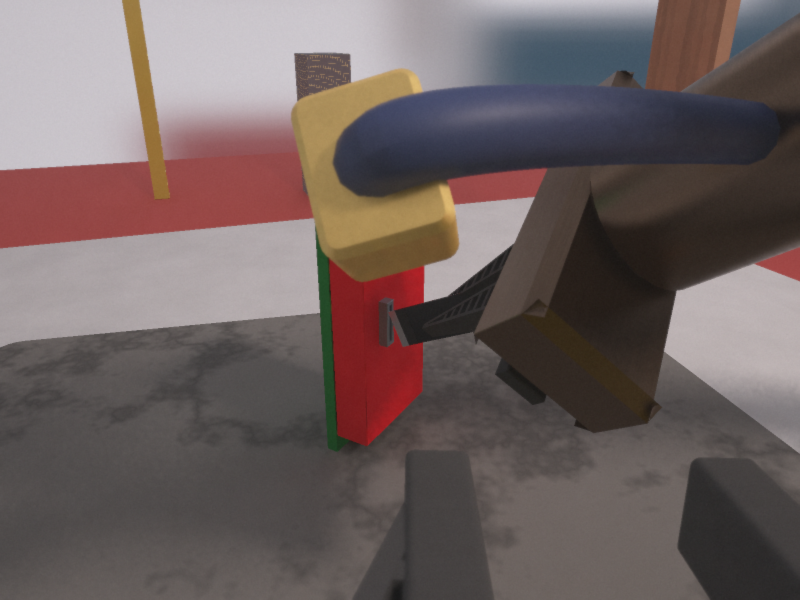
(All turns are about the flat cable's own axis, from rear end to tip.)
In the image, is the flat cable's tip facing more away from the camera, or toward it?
Away
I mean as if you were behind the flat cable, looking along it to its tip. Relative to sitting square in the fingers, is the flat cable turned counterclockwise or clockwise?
Clockwise
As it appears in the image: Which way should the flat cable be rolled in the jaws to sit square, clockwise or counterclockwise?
Counterclockwise
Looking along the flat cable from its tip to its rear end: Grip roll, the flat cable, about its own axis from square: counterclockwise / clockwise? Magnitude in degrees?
25° counterclockwise
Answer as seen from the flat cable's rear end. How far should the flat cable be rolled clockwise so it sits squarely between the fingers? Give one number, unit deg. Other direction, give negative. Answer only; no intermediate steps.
-25
